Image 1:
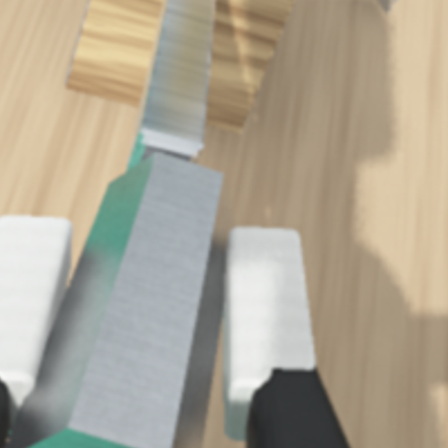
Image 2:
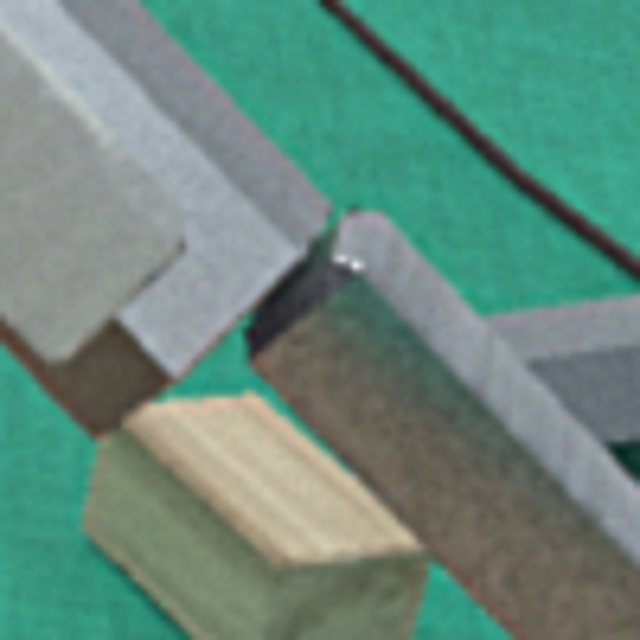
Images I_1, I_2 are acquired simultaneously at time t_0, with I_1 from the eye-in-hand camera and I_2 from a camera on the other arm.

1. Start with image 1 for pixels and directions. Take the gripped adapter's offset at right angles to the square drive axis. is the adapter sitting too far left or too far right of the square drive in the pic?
too far right
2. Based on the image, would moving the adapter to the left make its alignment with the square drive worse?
No
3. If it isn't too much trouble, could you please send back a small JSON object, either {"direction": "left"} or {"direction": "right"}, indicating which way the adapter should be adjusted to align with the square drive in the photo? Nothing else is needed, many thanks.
{"direction": "left"}
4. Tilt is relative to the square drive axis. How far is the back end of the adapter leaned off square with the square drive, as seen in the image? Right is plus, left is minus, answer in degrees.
-6°
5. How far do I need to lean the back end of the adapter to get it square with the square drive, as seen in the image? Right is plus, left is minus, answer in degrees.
6°
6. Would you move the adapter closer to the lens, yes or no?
Yes
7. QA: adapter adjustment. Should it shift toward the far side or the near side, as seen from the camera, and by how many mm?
Near side, 5.3 mm
